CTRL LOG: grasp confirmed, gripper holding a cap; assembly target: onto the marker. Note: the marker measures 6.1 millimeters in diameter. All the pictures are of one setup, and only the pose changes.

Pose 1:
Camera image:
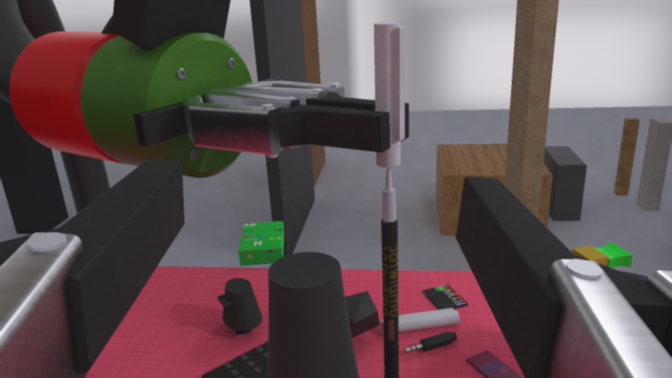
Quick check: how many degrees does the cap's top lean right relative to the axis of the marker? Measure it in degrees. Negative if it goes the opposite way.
0

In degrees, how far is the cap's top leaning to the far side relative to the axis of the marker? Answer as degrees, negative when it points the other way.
0
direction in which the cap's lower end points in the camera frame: [0.04, 0.93, 0.37]

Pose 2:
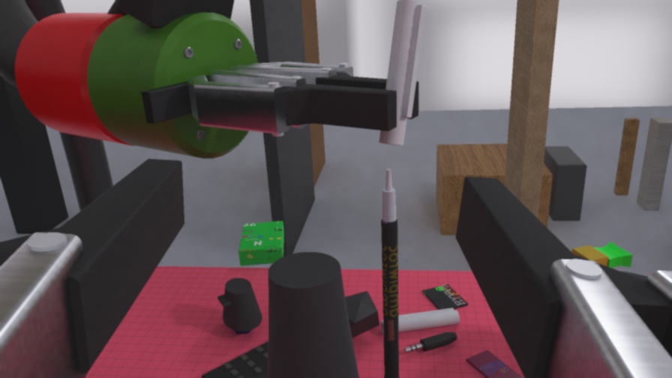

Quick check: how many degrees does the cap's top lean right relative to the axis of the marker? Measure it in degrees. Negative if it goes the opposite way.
+8

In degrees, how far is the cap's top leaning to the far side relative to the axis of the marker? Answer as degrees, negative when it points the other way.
+15
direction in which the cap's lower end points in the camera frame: [-0.12, 0.99, 0.12]

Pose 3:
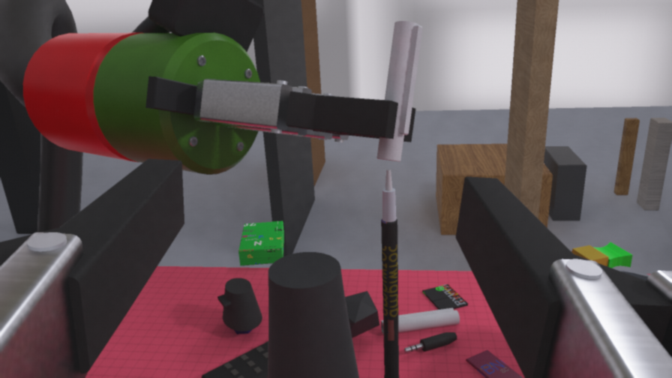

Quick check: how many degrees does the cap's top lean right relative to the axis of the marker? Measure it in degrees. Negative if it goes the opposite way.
+9

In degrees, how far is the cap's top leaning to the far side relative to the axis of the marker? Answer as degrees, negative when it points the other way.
+18
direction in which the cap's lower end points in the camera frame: [-0.13, 0.99, 0.07]

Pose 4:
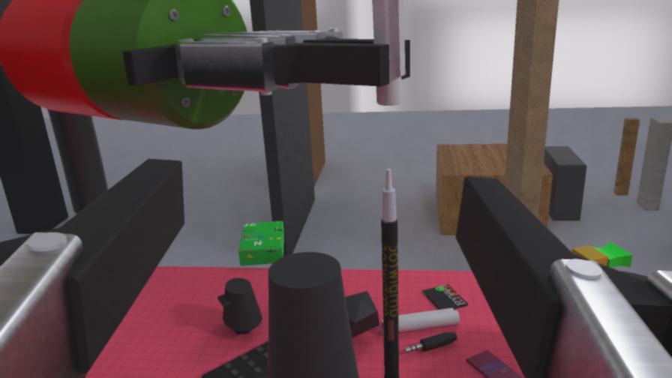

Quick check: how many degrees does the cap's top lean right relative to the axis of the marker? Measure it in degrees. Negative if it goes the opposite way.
-1

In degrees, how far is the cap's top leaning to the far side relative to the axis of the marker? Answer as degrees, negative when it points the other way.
-4
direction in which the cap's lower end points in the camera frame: [0.07, 0.90, 0.42]

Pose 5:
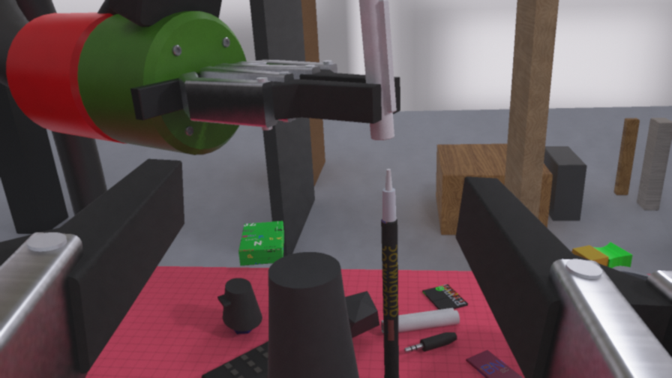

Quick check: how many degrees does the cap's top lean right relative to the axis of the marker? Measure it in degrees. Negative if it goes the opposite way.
-3

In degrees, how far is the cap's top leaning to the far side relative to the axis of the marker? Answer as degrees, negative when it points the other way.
+2
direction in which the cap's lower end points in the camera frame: [0.10, 0.94, 0.32]
